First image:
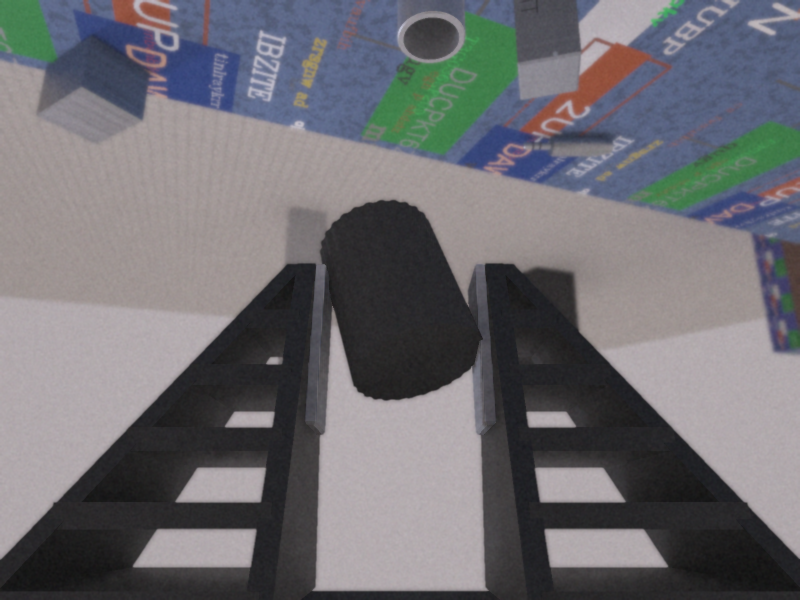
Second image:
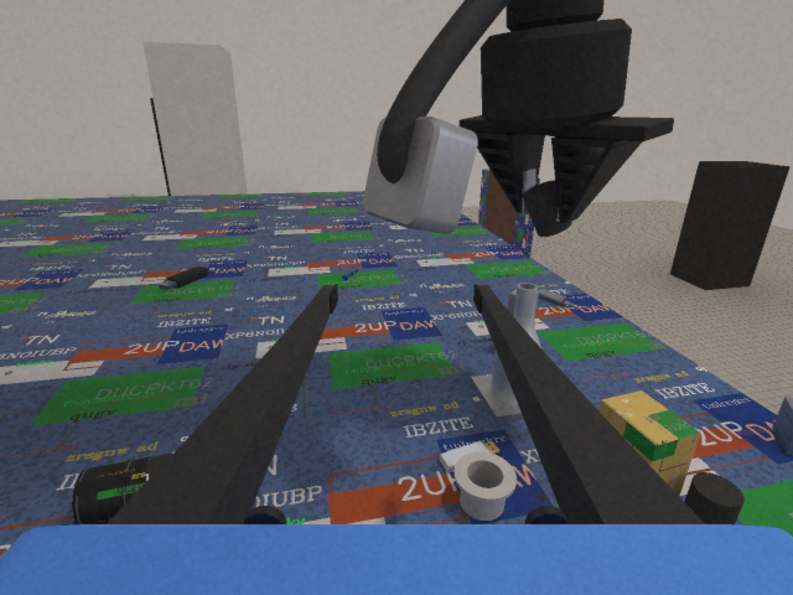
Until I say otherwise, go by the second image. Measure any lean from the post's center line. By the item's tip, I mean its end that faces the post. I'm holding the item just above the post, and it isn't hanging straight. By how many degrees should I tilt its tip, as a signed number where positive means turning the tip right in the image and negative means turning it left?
-26.2°

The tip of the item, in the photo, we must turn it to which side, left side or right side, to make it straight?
left

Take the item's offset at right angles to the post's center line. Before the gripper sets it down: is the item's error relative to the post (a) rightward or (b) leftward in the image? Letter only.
a

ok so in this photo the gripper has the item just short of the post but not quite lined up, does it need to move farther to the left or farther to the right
farther to the left

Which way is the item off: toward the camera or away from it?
Toward the camera, 1.4 mm.

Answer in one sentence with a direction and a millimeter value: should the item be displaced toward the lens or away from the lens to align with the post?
It should be displaced 1.4 mm away from the lens.

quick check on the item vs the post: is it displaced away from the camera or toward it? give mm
toward the camera, 1.4 mm
